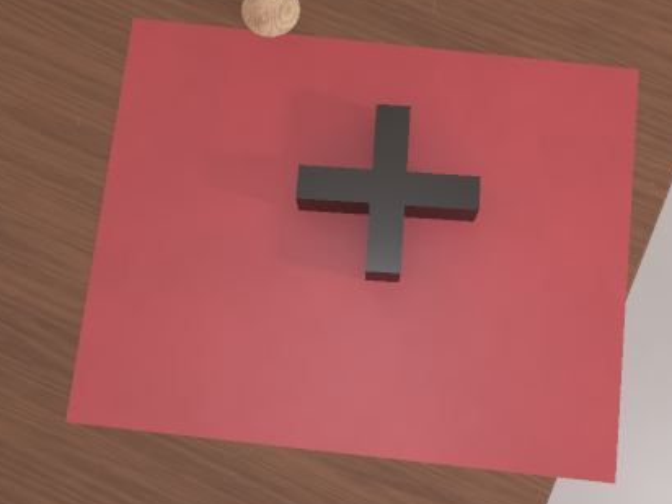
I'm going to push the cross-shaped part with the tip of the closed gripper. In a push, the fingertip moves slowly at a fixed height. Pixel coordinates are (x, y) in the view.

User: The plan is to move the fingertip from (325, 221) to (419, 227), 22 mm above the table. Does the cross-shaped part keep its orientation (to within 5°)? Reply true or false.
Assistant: false
